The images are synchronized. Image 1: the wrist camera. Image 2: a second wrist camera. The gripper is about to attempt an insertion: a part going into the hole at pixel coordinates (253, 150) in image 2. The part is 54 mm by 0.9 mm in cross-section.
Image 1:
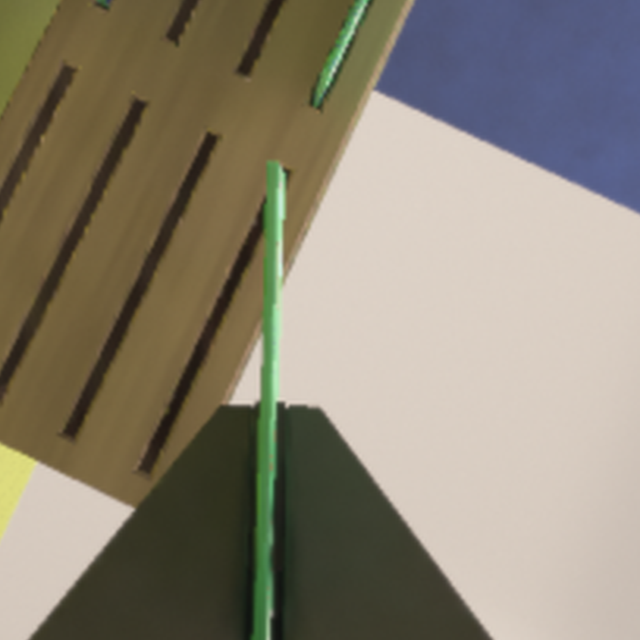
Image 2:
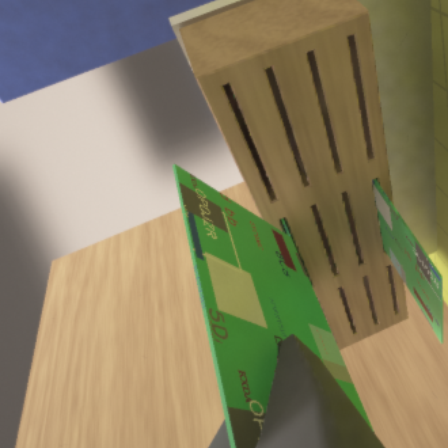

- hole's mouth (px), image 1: (216, 316)
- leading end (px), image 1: (276, 355)
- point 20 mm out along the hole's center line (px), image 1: (207, 332)
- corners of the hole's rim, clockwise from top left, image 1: (279, 165), (291, 171), (149, 475), (137, 469)
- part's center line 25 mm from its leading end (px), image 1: (274, 386)
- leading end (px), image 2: (239, 205)
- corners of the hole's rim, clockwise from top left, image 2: (222, 86), (229, 84), (277, 199), (271, 202)
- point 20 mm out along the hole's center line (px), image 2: (269, 187)
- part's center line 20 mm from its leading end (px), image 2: (255, 252)
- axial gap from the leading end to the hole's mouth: 21 mm
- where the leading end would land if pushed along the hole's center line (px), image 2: (225, 165)
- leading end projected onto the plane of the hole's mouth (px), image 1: (277, 337)

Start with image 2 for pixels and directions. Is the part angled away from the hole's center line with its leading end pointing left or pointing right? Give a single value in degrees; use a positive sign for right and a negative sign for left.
0.0

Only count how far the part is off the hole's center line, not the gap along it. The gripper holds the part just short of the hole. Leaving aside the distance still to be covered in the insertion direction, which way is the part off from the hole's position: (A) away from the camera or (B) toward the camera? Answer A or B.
A

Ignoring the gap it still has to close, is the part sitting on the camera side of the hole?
No

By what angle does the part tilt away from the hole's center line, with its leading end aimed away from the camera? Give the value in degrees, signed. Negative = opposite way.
0.2

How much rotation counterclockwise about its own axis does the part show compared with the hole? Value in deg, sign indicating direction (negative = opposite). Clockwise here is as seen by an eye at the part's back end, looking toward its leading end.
23.7

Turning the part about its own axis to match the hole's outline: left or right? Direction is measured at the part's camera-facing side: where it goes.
right

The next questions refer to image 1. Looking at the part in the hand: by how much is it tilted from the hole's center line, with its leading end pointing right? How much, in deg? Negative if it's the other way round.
0.1
